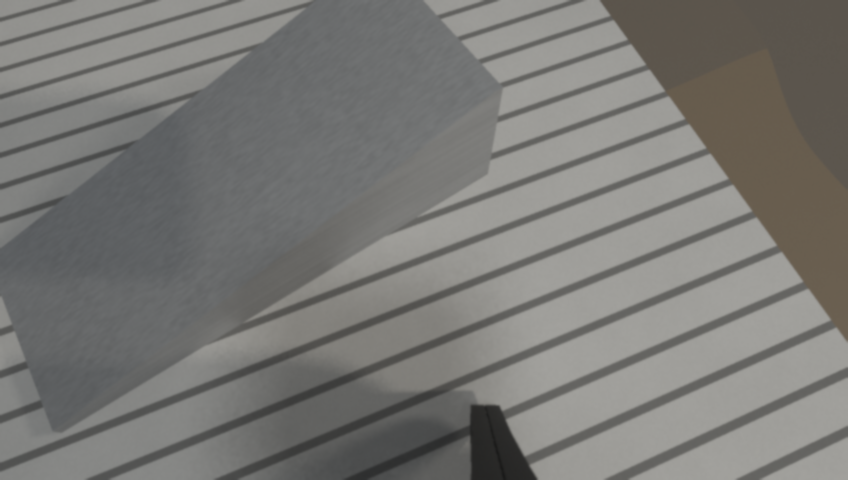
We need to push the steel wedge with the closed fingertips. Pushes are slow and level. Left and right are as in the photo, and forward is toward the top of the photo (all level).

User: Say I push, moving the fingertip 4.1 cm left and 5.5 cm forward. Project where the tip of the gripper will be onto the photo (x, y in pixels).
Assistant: (298, 172)

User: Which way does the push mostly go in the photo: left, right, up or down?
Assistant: up

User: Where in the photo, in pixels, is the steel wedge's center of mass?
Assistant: (294, 162)

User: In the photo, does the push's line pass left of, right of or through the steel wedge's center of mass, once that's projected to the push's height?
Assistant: Through it

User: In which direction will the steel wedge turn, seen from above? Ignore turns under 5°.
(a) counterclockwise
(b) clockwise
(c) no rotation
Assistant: c

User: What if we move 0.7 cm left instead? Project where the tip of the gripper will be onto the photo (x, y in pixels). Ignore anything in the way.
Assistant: (450, 414)
